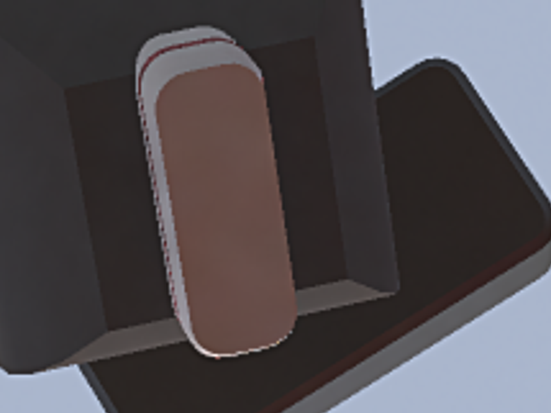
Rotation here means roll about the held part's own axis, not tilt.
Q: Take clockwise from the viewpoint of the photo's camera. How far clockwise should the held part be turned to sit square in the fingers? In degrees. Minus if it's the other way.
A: -22
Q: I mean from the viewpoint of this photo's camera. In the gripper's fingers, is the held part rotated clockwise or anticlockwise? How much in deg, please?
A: clockwise, 22°
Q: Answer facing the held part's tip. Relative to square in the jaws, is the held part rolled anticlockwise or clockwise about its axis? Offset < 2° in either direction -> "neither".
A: clockwise
